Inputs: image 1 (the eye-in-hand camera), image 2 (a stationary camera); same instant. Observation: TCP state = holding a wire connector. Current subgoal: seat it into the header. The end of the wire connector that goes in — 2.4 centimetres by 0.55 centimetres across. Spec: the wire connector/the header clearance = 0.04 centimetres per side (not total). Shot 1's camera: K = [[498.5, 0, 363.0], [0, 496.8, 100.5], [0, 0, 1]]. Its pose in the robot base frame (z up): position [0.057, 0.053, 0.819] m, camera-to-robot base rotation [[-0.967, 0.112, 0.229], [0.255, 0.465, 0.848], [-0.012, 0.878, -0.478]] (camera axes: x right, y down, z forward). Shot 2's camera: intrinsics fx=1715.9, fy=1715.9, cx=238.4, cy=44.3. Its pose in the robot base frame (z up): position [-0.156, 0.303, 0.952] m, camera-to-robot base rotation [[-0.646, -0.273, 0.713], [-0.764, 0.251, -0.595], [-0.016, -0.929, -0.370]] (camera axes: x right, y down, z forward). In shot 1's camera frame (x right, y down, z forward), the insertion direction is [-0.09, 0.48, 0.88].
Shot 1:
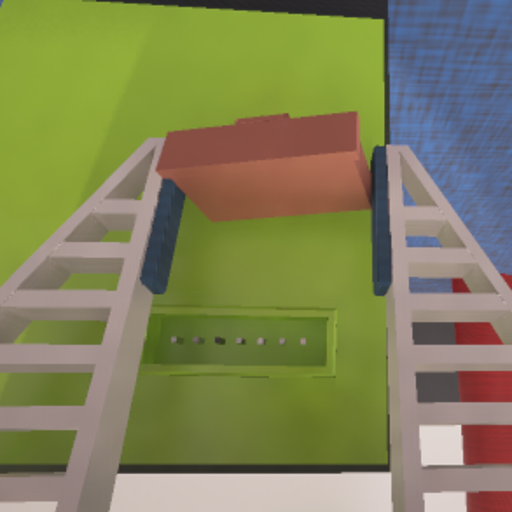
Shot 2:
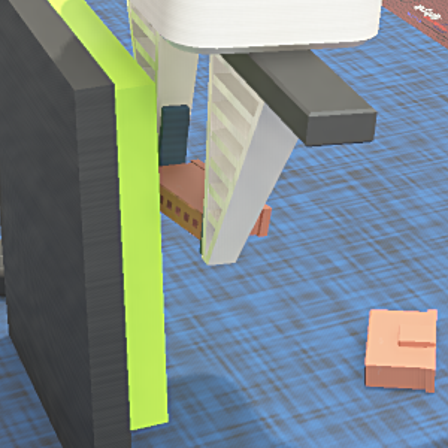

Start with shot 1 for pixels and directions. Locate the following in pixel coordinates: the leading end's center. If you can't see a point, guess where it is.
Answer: (292,199)
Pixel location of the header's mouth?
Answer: (237,339)
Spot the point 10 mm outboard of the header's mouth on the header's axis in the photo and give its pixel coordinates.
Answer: (226,335)
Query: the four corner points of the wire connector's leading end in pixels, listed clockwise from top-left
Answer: (219,190), (372,176), (372,210), (212,223)
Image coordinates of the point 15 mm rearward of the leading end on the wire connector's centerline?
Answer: (257,143)
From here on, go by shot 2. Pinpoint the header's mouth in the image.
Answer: (131,111)
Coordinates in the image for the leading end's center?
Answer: (169,205)
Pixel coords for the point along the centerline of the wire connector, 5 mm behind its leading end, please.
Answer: (189,202)
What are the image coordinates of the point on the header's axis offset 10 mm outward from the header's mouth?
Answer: (179,103)
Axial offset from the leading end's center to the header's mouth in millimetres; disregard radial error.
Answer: 5.2 mm
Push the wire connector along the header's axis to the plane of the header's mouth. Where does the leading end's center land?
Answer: (144,209)
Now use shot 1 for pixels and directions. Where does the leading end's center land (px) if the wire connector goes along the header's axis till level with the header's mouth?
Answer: (293,209)
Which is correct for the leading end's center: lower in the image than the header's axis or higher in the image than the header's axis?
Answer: Higher
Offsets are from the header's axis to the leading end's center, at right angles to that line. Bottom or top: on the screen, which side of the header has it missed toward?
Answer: top
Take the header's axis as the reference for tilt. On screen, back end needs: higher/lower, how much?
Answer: Lower, 11°
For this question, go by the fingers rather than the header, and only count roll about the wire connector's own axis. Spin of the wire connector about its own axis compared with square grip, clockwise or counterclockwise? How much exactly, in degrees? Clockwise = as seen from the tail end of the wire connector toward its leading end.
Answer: Clockwise, 2°
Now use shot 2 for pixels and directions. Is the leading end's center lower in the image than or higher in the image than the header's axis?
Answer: Lower
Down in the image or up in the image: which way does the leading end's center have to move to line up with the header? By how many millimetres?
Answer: Up, 19.5 mm
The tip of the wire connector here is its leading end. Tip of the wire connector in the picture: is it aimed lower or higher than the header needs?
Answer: higher
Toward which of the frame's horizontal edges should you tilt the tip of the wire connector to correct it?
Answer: Toward the bottom edge
